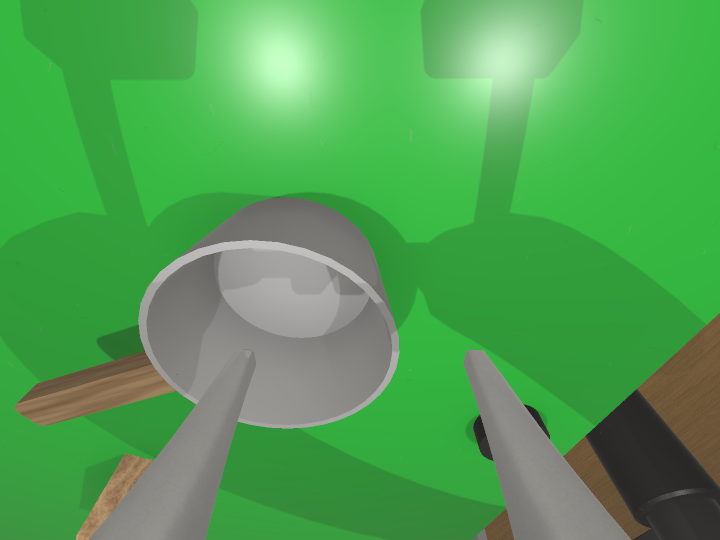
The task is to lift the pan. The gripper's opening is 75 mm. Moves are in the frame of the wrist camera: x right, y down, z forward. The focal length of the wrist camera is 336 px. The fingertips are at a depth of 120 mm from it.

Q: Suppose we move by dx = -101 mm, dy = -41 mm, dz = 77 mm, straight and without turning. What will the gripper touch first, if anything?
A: The pan
